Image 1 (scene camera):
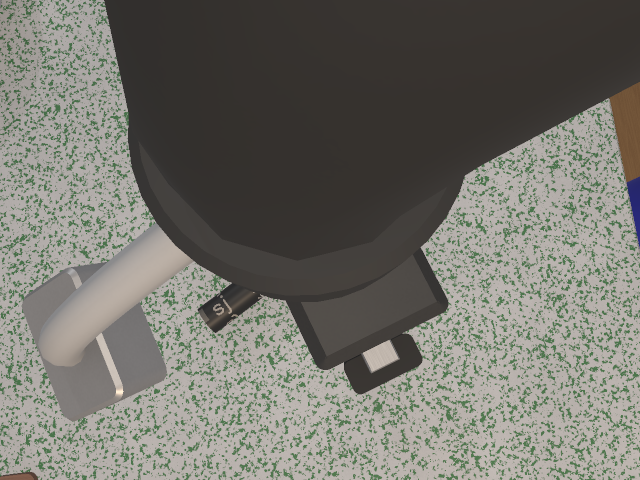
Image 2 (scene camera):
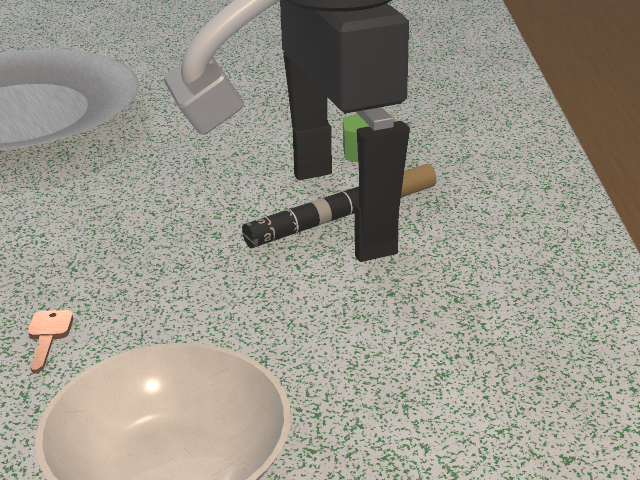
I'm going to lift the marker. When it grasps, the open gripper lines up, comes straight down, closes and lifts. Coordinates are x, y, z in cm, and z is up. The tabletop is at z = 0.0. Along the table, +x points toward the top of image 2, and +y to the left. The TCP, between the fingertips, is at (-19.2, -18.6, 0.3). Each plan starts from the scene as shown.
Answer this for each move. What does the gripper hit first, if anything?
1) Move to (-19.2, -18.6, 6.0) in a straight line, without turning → Nothing
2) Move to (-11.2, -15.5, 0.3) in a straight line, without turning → The marker
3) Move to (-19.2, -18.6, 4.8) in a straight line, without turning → Nothing
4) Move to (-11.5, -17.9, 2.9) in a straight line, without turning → Nothing
